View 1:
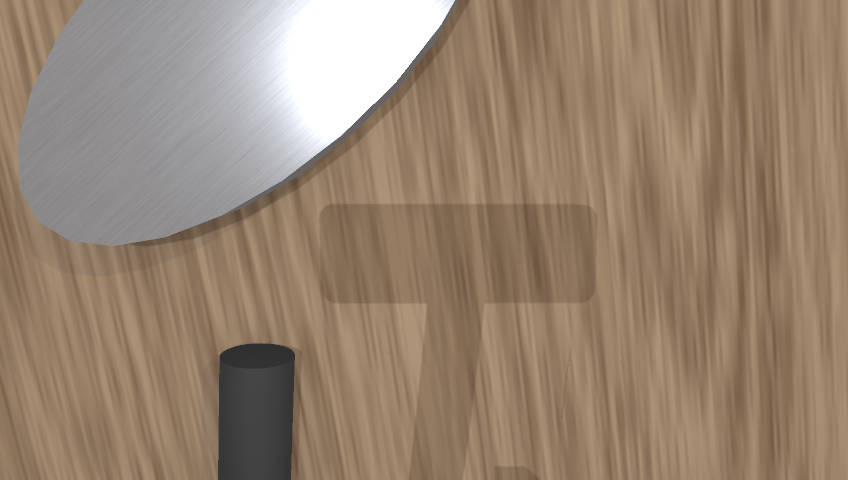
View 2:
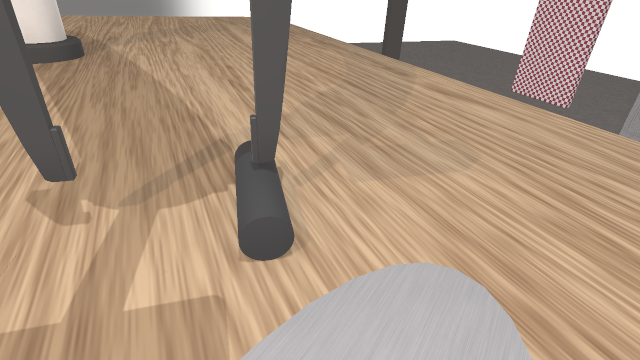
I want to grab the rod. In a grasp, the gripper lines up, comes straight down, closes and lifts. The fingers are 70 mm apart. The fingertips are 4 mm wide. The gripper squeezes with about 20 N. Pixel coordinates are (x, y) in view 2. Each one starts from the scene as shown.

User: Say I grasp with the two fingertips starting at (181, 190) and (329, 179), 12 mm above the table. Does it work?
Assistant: Yes.

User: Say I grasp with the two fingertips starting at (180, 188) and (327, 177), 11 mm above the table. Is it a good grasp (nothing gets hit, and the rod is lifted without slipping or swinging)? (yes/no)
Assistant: yes

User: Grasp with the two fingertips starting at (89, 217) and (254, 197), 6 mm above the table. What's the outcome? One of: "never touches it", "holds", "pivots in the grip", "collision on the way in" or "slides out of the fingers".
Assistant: collision on the way in

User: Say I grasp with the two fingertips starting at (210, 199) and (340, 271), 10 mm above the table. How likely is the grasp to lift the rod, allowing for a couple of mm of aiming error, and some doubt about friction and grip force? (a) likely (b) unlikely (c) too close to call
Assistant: b

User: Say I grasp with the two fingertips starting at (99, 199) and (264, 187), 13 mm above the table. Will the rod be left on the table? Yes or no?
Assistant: Yes

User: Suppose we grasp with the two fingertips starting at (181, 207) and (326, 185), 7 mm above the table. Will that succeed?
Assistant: Yes.

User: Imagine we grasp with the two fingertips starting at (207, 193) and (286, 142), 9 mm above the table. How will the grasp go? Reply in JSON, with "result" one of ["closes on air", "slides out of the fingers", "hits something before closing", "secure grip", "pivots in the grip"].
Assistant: {"result": "slides out of the fingers"}

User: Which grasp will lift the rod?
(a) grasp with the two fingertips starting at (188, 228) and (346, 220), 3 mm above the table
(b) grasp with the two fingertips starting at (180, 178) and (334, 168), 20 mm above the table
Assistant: (a)
